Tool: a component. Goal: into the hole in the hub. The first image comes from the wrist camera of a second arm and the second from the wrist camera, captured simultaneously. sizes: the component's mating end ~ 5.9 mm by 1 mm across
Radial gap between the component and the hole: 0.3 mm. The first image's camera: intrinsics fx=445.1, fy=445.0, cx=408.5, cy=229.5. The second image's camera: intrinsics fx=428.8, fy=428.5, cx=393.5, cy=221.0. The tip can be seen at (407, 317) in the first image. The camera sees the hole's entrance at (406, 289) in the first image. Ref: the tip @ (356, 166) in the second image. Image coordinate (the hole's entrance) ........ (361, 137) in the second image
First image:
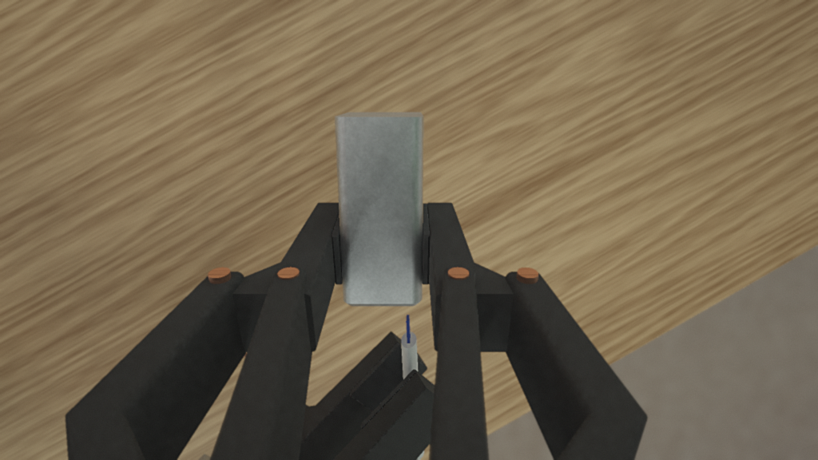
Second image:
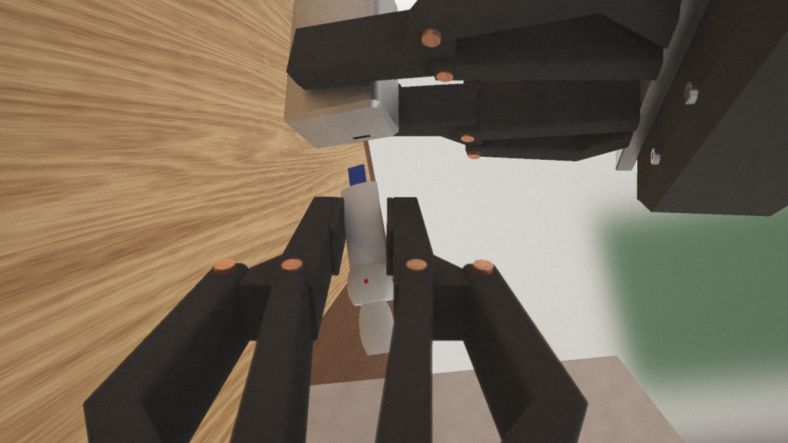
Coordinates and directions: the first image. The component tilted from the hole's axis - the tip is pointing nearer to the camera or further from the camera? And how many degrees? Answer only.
8° further
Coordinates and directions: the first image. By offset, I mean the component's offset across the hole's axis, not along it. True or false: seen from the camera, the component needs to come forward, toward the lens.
True
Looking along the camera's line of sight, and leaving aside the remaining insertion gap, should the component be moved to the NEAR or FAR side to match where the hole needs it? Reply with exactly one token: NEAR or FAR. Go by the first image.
NEAR
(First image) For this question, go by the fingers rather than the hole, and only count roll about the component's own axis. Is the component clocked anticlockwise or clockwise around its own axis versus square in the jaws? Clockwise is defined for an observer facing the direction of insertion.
Anticlockwise
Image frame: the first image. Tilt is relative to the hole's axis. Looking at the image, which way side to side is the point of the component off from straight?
Left
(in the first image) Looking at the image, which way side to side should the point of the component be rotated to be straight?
Right
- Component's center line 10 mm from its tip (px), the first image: (409, 346)
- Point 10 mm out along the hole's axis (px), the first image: (406, 318)
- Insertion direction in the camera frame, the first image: [0.00, -0.96, -0.29]
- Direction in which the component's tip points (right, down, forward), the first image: [-0.05, -0.99, -0.16]
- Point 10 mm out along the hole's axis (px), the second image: (360, 163)
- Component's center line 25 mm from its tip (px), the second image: (364, 236)
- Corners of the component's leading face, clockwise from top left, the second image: (347, 168), (363, 163), (364, 164), (348, 169)
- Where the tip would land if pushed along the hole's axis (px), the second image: (356, 138)
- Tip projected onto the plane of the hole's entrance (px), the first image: (407, 287)
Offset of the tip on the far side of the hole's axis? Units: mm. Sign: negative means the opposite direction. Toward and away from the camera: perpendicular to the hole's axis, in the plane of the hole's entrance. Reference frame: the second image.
+1
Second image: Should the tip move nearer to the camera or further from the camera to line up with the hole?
Nearer
